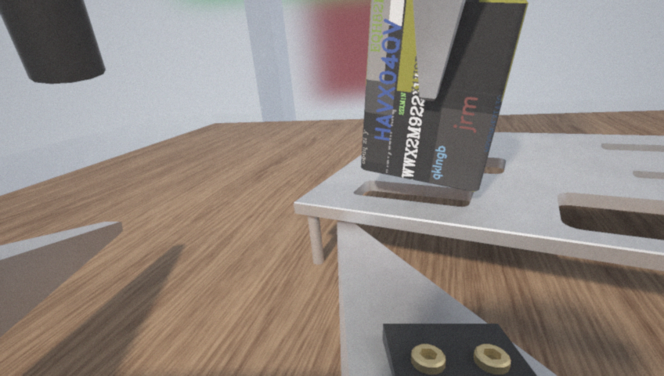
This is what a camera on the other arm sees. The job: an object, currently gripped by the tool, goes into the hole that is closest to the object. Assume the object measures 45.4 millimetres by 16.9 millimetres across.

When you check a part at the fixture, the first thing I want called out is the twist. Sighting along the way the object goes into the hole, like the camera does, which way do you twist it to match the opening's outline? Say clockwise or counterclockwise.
clockwise

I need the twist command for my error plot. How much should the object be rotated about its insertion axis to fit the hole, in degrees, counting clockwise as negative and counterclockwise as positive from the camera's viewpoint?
-5°

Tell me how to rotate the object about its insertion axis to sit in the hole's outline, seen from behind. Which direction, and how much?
Clockwise, 5 degrees

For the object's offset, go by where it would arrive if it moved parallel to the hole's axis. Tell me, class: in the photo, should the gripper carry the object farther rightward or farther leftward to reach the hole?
It should carry it farther leftward.

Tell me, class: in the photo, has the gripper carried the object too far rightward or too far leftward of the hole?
It has carried it too far rightward.

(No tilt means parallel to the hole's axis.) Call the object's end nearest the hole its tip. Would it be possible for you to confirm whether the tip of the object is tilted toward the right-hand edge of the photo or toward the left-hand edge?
It is tilted toward the left-hand edge.

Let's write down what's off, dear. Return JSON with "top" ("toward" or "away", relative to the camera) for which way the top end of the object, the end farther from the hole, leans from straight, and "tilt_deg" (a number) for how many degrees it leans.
{"top": "toward", "tilt_deg": 8}
